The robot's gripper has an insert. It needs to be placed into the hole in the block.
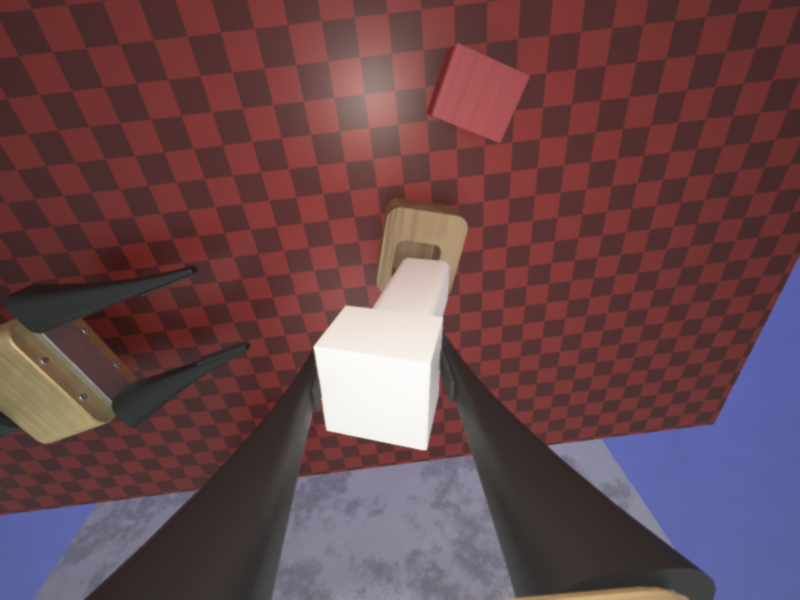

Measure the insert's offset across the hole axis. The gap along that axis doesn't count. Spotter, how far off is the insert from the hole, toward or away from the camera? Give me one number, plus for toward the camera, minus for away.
+5.3 mm

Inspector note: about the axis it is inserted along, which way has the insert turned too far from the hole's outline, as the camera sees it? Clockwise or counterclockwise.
counterclockwise

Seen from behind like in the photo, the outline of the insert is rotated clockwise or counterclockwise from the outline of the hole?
counterclockwise

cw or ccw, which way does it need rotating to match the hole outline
cw

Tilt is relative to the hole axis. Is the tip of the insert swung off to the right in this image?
Yes.

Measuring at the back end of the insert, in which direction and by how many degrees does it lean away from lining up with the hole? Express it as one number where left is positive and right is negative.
+17°

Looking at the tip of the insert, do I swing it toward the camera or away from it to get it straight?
Toward

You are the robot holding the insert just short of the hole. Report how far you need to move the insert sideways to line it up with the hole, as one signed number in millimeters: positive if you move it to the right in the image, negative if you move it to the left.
-2.4 mm
